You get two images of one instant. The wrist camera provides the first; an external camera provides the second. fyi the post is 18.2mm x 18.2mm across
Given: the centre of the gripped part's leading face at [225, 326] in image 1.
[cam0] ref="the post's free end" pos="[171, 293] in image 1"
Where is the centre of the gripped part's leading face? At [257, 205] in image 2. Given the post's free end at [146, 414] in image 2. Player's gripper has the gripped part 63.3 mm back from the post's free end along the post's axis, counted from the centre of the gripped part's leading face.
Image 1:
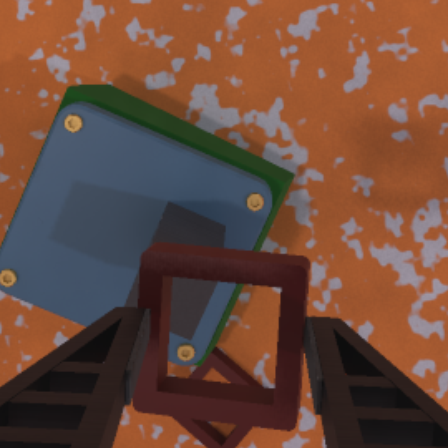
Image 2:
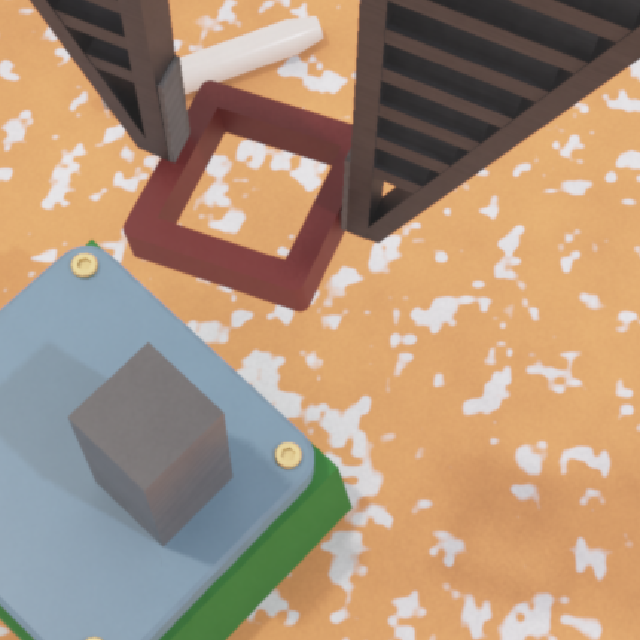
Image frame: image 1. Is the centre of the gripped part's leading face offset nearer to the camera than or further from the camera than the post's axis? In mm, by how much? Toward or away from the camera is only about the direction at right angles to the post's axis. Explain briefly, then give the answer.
Image 1: leading end at [225, 326], post at [171, 293]
Image 2: leading end at [257, 205], post at [146, 414]
Let g be the gap along the axis, d the offset away from image 1's camera, and s the offset to the right in image 1
s ≈ 11.5 mm
In image 1 it looks 3.2 mm out along the axis: 0.35 g + 0.93 d - 0.07 s = 3.2
In image 2 it looks 23.1 mm out along the axis: 0.29 g - 0.65 d - 0.7 s = 23.1
Solving: g = 63.5 mm, d = -19.6 mm
=> 19.6 mm nearer
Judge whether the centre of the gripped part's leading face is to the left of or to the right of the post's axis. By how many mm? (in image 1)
11.5 mm right
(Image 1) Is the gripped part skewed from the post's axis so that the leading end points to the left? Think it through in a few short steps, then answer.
Leading end at [225, 326]
10 mm back along its center line: [213, 347]
If it were straight, that would be at [224, 352]
The difference has a component of 11.1 px to the left
At about 6.58 px/mm, that's 11.1 / 6.58 = 1.7 mm
Its tail end leans asin(1.7 / 10) = 10° that way, so its leading end points to the right
=> no
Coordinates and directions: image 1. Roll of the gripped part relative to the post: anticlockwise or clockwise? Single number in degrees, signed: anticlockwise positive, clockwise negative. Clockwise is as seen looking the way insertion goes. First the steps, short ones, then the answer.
Across its leading end, its midline runs from [147, 318] to [305, 335]
Matched to the post, that would run from [154, 291] to [298, 363]
So it's rolled about 21° anticlockwise
=> 21
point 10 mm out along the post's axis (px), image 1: [167, 308]
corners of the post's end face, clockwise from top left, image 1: [151, 245], [221, 274], [191, 340], [121, 311]
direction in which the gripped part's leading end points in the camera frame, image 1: [0.14, -0.07, 0.99]
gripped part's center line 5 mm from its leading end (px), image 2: [252, 187]
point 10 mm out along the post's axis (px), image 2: [141, 397]
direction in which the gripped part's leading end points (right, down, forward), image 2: [0.01, 0.52, 0.86]
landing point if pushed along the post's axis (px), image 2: [265, 350]
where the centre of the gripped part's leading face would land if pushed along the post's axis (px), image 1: [232, 224]
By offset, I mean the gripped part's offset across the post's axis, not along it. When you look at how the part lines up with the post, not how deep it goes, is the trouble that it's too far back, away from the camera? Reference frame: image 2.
Yes
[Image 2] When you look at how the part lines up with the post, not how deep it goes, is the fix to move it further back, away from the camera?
No
